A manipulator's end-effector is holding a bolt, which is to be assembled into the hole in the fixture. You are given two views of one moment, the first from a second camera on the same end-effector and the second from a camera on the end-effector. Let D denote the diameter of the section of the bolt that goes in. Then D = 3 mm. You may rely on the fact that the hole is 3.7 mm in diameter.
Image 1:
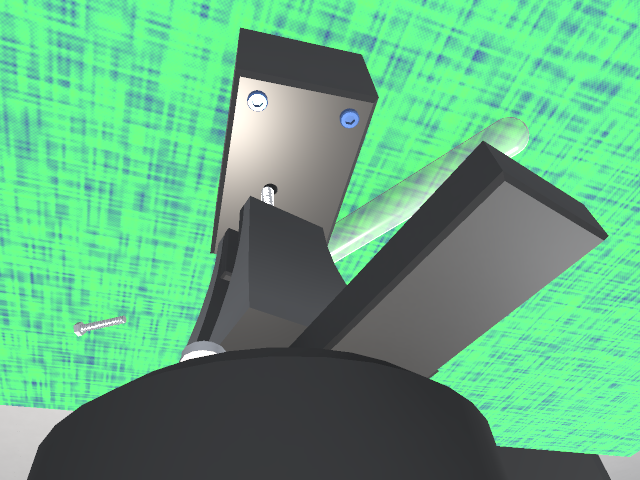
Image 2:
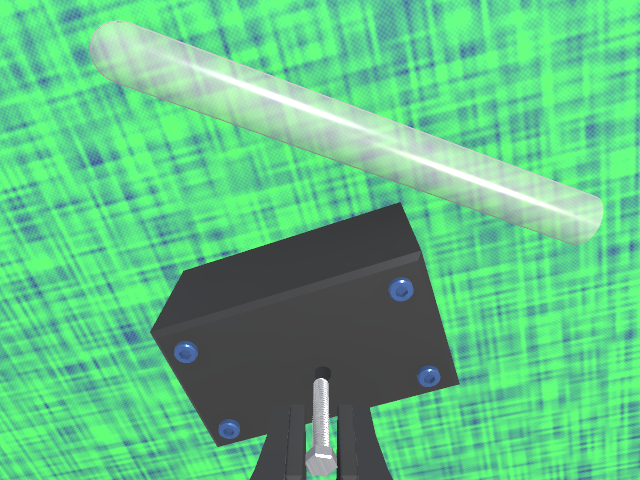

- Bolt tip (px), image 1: (267, 191)
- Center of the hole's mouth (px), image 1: (270, 189)
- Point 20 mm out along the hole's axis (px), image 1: (271, 243)
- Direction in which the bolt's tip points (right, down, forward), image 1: [-0.09, -0.66, 0.74]
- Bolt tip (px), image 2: (321, 383)
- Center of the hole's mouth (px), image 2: (322, 373)
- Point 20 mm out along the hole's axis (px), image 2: (323, 456)
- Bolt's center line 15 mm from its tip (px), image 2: (320, 445)
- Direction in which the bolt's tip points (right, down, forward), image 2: [0.00, -0.41, 0.91]
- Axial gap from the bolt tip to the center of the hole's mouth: 1.7 mm
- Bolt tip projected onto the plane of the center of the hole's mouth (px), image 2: (321, 377)
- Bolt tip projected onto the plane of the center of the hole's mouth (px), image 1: (267, 187)

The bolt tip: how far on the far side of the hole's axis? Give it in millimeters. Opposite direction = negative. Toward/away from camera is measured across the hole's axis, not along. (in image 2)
+1.0

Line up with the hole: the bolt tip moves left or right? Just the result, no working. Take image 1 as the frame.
Right
